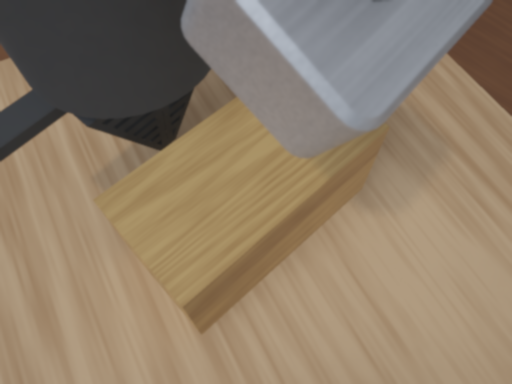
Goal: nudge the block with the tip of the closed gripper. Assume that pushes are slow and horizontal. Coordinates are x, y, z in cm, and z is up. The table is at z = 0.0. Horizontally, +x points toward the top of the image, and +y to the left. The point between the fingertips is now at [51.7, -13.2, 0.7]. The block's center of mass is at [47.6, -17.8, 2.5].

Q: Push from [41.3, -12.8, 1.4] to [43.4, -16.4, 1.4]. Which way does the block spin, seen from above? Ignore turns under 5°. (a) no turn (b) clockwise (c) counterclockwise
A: c
